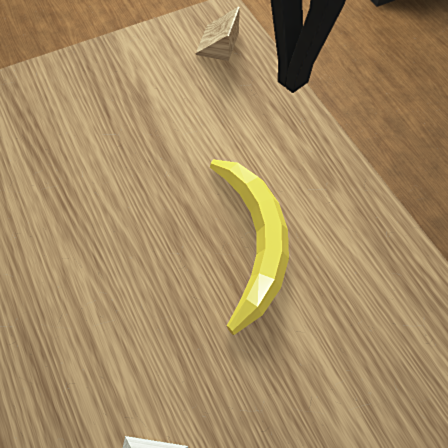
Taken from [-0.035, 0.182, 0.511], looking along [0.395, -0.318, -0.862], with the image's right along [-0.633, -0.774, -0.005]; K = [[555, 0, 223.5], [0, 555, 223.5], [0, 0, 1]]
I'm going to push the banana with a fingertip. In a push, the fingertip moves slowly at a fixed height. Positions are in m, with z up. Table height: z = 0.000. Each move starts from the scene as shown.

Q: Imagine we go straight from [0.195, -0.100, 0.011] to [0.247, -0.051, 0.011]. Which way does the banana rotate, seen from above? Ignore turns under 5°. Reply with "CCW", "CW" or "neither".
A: CCW

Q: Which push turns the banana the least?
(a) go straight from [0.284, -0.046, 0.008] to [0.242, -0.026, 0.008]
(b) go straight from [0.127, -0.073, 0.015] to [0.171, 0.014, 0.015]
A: (a)
